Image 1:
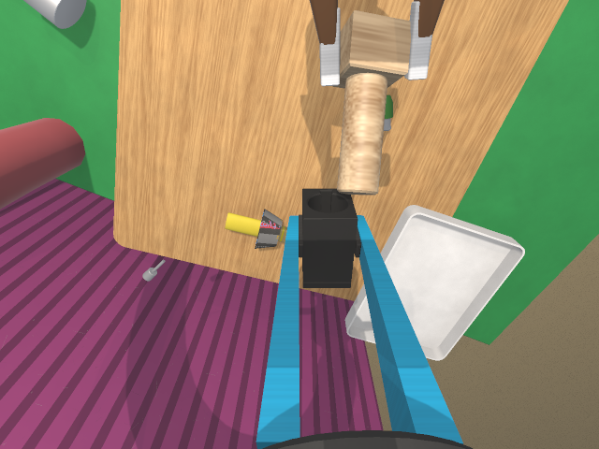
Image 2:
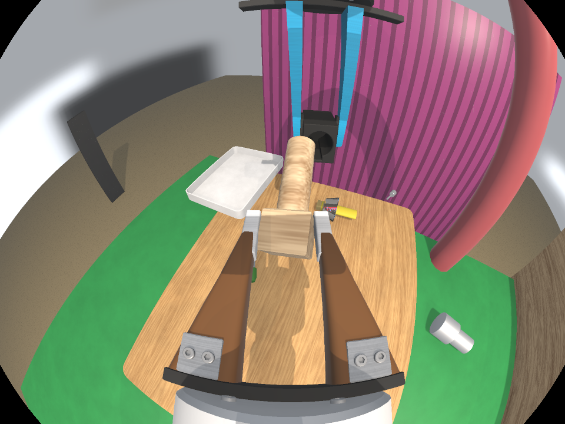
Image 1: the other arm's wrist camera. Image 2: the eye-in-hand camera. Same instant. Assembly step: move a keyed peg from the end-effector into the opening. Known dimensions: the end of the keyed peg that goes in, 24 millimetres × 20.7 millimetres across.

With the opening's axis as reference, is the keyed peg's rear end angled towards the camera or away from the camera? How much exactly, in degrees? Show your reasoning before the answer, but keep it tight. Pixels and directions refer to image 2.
Tip at [301, 143]
50 mm back along its center line: [292, 206]
If it were straight, that would be at [301, 180]
The difference has a component of 32.3 px away from the camera
At about 1.34 px/mm, that's 32.3 / 1.34 = 24.1 mm
Its rear end leans asin(24.1 / 50) = 29° that way, so its tip points towards the camera
Final answer: away, 29°
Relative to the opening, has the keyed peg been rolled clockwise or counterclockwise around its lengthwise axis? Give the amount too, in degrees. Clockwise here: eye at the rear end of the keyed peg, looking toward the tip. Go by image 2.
counterclockwise, 10°
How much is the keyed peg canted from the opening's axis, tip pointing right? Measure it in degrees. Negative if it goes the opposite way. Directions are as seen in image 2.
9
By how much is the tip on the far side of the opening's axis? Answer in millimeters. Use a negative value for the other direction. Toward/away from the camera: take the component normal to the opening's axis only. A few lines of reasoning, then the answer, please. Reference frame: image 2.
Image 2: tip at [301, 143], opening at [319, 144]
Image 1: tip at [357, 193], opening at [328, 202]
Let g be the gap along the axis, d the offset away from image 2's camera, and s the offset to the right in image 2
s ≈ -13.7 mm
In image 2 it looks -3.2 mm out along the axis: 0.41 g + 0.91 d + 0.09 s = -3.2
In image 1 it looks 5.0 mm out along the axis: 0.88 g + 0.46 d - 0.12 s = 5.0
Solving: g = 6.5 mm, d = -5.1 mm
Final answer: -5.1
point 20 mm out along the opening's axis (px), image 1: [329, 166]
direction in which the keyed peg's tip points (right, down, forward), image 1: [-0.08, 1.00, 0.03]
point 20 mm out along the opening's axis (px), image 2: [321, 156]
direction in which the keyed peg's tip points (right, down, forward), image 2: [0.15, -0.95, 0.28]
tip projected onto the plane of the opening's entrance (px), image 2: [301, 140]
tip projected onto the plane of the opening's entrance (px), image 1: [356, 204]
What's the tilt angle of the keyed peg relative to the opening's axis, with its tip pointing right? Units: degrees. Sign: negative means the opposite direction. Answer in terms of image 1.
0
